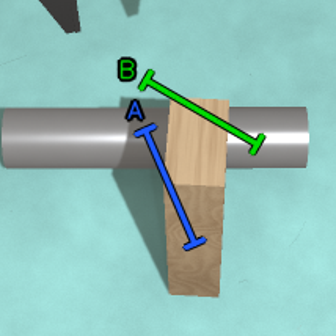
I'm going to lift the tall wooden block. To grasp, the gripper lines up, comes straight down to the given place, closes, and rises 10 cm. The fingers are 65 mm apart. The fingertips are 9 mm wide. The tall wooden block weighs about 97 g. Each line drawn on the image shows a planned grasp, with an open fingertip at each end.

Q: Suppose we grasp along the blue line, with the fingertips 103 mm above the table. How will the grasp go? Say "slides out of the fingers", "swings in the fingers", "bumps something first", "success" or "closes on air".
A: slides out of the fingers
